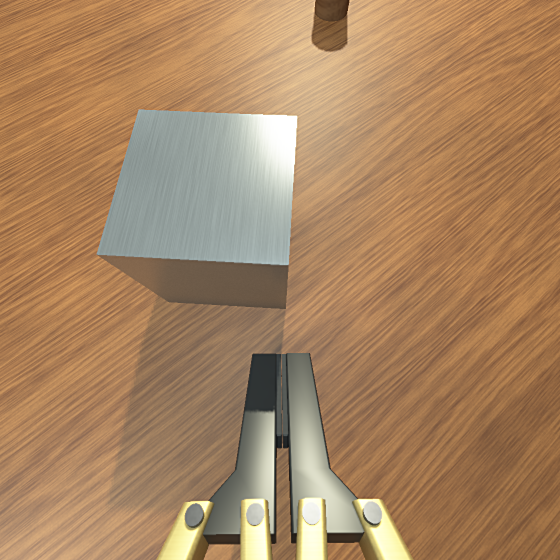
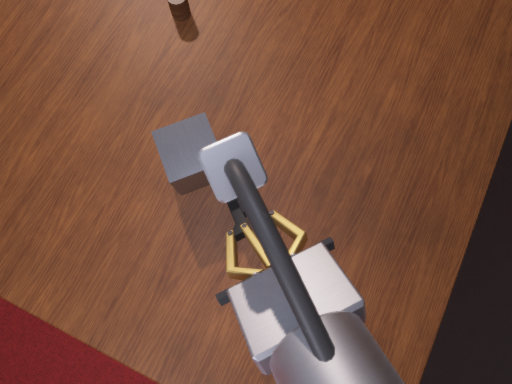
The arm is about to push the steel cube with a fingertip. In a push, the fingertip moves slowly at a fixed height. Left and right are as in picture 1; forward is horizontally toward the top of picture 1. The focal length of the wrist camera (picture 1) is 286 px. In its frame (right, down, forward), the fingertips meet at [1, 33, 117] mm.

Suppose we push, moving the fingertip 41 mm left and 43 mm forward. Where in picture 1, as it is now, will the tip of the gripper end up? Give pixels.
[192, 262]

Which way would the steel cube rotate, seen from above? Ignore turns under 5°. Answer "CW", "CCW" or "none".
CW
